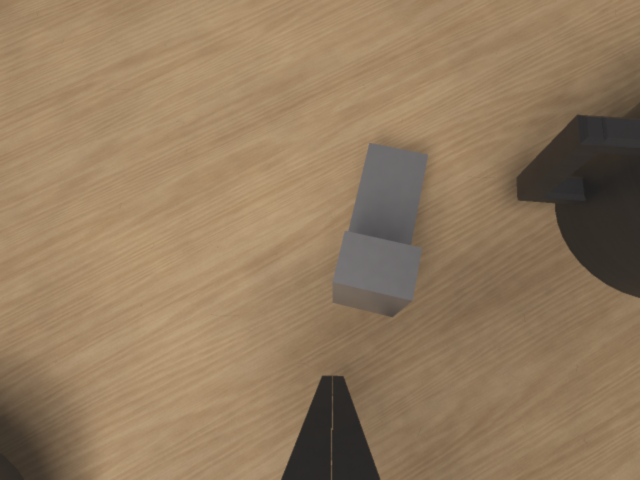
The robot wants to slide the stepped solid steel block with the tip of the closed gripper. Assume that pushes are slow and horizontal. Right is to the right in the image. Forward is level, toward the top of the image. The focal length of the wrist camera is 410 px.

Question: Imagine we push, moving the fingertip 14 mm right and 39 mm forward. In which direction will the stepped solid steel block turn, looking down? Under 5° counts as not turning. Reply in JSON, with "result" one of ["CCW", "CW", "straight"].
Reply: {"result": "straight"}

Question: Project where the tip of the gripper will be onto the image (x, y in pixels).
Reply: (363, 287)

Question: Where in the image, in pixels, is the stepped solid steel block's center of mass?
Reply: (378, 241)

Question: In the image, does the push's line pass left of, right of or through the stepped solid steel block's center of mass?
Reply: Through it

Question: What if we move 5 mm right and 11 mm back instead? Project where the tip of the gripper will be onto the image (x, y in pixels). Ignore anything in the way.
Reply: (346, 408)

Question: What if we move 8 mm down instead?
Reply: (332, 380)

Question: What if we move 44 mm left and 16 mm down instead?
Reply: (236, 379)
